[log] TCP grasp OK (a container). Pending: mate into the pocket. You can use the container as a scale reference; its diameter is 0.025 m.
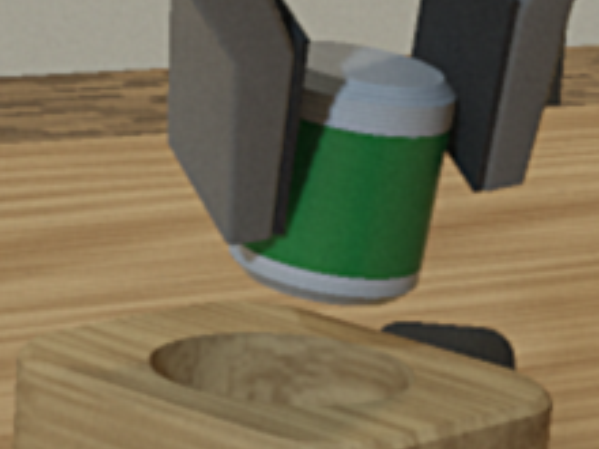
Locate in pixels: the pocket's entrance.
[281, 367]

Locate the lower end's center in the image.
[321, 278]

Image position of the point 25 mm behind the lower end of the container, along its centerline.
[356, 93]

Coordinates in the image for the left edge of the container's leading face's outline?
[241, 264]

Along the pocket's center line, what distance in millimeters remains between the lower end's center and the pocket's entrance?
11.6 mm

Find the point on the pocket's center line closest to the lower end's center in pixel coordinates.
[287, 280]

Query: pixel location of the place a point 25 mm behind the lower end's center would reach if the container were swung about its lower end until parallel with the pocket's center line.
[334, 88]

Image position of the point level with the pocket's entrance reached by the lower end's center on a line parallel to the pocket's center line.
[314, 365]

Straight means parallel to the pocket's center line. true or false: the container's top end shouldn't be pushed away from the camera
false

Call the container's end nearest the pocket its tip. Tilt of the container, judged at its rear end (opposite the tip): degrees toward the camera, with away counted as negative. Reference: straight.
3°

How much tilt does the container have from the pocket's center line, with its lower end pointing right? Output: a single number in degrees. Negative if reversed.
-7

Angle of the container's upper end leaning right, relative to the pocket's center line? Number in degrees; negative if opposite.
7

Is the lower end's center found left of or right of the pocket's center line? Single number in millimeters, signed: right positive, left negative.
4.3
